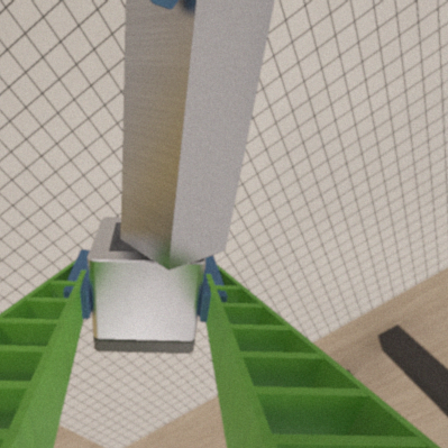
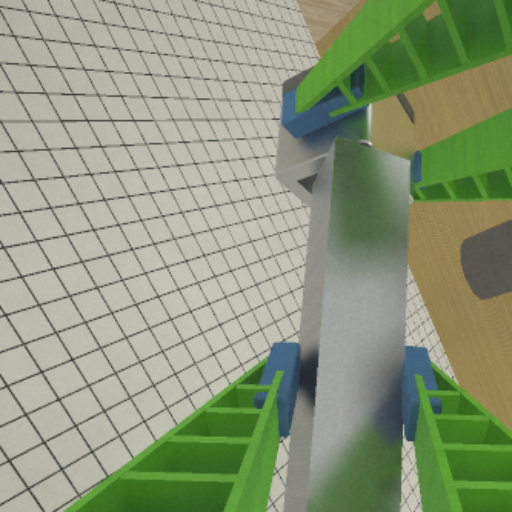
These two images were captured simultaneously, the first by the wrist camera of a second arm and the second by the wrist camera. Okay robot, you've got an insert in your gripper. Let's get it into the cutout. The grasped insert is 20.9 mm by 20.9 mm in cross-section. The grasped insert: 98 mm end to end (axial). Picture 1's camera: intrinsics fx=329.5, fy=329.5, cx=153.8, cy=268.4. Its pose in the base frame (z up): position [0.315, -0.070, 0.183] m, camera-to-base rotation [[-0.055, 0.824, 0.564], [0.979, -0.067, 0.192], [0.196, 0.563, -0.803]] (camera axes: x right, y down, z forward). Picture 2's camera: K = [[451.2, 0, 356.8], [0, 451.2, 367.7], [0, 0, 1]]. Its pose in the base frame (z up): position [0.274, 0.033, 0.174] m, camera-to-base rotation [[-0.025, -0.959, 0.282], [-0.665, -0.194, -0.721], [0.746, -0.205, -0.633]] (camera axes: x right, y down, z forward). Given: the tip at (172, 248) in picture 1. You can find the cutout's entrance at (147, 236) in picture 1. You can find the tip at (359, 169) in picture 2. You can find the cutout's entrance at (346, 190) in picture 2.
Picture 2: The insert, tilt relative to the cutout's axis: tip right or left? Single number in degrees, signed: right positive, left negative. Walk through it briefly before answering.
Tip at (359, 169)
50 mm back along its center line: (349, 340)
If it were straight, that would be at (352, 341)
The difference has a component of 3.4 px left
At about 3.97 px/mm, that's 3.4 / 3.97 = 0.9 mm
Its tail end leans asin(0.9 / 50) = 1° that way, so its tip points right
So: 1
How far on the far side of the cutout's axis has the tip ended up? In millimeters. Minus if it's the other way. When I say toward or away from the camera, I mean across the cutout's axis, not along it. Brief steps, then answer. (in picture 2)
Picture 2: tip at (359, 169), cutout at (346, 190)
Picture 1: tip at (172, 248), cutout at (147, 236)
Let g be the gap along the axis, d the offset away from picture 2's camera, and s the offset to the right in picture 2
s ≈ 3.5 mm
In picture 2 it looks -5.6 mm out along the axis: 0.82 g + 0.57 d - 0.01 s = -5.6
In picture 1 it looks 7.0 mm across the axis (right is positive): -0.84 d - 0.54 s = 7.0
Solving: g = 0.6 mm, d = -10.6 mm
So: -10.6
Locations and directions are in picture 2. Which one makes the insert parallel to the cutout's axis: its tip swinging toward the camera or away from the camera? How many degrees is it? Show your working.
If it were straight, the insert would be seen about 53° from end-on
It's seen about 52° from end-on
Its tail end leans 53 - 52 = 1° toward the camera, so its tip points away from the camera
So: toward, 1°
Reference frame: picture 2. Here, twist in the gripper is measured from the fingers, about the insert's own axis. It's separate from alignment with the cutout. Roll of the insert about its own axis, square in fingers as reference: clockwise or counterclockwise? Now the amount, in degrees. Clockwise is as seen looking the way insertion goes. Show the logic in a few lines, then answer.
Across its tip, its midline runs from (327, 159) to (389, 179)
Square in the fingers, that would run from (326, 167) to (392, 171)
So it's rolled about 20° clockwise
So: clockwise, 20°
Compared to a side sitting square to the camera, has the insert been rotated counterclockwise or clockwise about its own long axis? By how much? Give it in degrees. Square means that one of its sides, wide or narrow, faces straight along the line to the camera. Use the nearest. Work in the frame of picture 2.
clockwise, 19°
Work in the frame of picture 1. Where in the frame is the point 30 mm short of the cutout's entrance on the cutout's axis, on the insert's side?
(150, 130)
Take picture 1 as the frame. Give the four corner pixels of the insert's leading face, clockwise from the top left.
(126, 243), (174, 230), (218, 253), (168, 271)
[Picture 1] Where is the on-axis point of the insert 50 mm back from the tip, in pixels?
(195, 30)
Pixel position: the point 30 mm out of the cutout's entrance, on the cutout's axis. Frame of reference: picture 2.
(342, 282)
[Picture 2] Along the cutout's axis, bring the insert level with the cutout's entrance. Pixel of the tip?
(359, 168)
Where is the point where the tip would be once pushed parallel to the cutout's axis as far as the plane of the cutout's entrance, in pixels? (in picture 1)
(172, 250)
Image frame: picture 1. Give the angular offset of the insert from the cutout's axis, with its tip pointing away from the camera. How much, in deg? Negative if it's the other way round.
0
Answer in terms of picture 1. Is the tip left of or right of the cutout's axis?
right
